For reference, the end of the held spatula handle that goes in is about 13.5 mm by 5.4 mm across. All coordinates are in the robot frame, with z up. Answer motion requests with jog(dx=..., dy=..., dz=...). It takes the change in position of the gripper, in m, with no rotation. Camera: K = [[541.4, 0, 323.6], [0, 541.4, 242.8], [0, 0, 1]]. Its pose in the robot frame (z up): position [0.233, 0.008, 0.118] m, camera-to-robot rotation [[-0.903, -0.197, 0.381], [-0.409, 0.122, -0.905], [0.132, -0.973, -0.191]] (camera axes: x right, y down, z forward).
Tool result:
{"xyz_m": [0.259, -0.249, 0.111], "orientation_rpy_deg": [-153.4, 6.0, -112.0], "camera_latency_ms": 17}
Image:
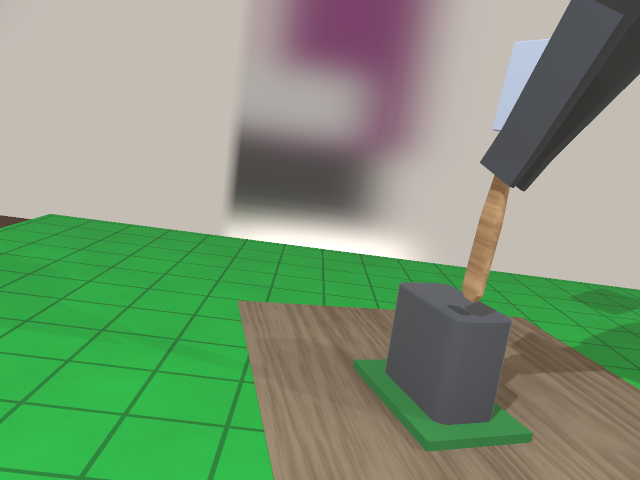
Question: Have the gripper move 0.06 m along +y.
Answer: jog(dx=0.000, dy=0.060, dz=0.000)
